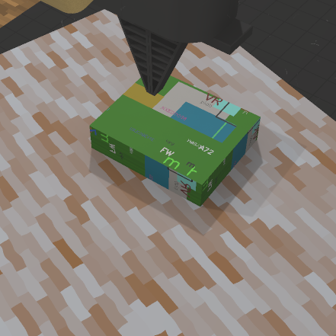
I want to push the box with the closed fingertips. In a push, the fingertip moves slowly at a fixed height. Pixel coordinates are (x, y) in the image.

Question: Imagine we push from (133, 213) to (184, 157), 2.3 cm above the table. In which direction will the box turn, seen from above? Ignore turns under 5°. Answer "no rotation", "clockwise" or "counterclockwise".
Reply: counterclockwise
